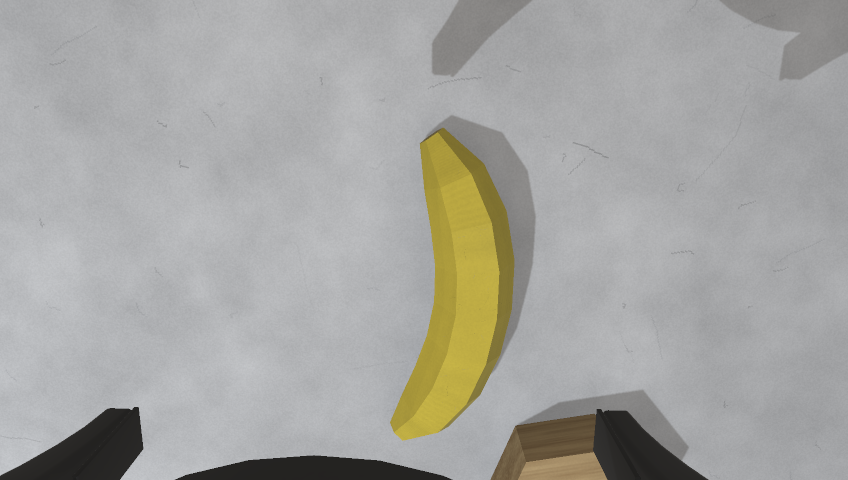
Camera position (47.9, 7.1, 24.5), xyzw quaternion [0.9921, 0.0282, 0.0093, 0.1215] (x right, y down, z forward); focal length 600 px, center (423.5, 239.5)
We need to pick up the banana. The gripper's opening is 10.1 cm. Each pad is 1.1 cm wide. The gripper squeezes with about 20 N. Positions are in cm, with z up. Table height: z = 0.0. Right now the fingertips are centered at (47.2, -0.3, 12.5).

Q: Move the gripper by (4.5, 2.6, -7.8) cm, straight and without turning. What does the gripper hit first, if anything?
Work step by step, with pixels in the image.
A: Path of the gripper's tip: (369, 428) to (521, 242)
Height above the table: 12.5 cm to 4.7 cm
Nothing is in the way.
Answer: Nothing

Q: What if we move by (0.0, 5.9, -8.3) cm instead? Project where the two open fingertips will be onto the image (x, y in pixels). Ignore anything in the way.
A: (243, 133) and (545, 136)

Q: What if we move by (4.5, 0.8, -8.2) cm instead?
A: (372, 286) and (657, 287)
